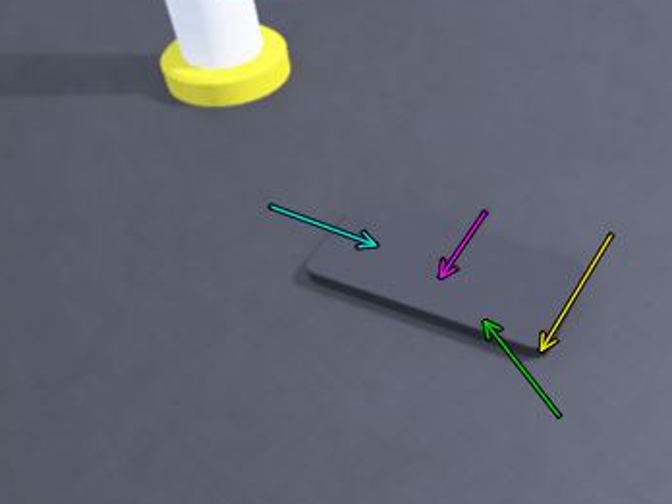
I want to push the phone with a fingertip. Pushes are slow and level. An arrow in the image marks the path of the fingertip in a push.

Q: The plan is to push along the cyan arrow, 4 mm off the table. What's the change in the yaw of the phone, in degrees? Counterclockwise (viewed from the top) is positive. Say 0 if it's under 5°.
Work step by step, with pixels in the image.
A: The push goes from [271, 206] to [375, 244].
In the image, it goes mostly right.
The center of mass is at [444, 271].
The push's line passes through the center of mass.
Pushing right, through the center of mass, slides it with almost no turn.
Answer: 0
